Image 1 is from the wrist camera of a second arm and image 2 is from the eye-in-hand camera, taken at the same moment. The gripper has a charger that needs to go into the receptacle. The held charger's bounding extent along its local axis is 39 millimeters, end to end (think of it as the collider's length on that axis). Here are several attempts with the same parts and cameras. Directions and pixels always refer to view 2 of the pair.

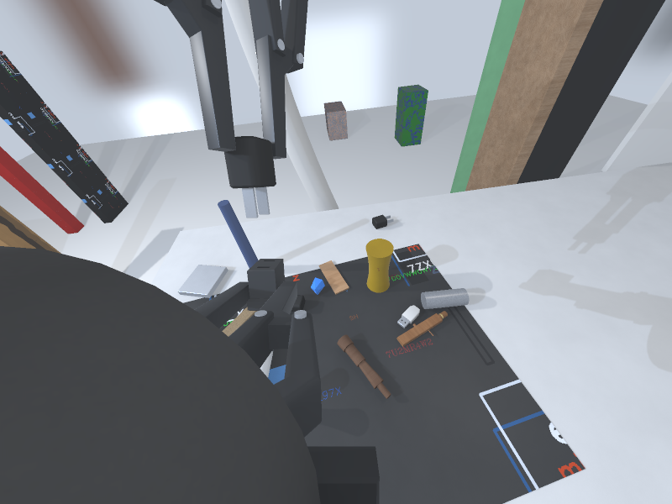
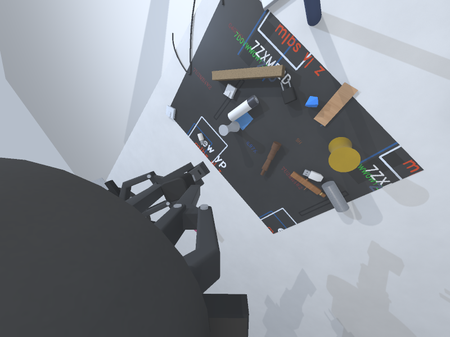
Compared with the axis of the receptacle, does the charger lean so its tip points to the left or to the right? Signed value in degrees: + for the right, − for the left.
3

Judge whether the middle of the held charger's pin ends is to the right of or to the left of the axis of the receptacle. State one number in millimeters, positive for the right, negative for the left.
-1.1

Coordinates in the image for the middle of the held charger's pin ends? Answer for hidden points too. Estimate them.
[188, 179]

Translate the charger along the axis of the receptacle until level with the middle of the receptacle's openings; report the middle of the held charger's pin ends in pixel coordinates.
[194, 173]

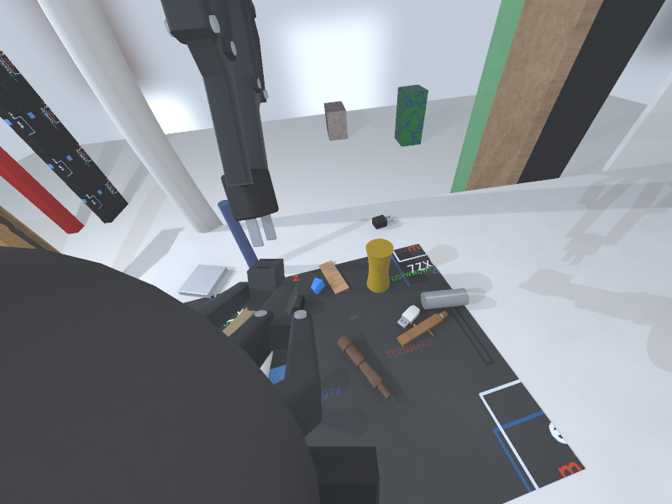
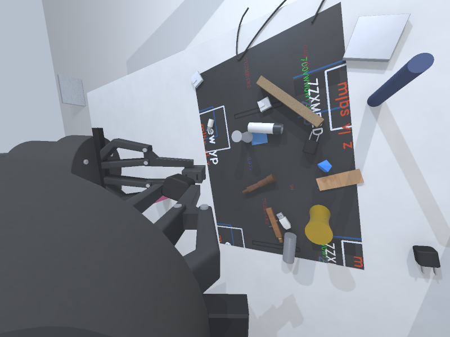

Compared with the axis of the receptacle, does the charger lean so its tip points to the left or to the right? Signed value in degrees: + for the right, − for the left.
2

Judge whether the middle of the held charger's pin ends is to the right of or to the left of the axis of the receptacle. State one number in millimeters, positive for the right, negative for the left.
-1.4

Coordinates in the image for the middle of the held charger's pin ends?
[187, 181]

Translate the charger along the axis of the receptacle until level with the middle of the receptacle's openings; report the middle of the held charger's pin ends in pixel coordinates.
[190, 178]
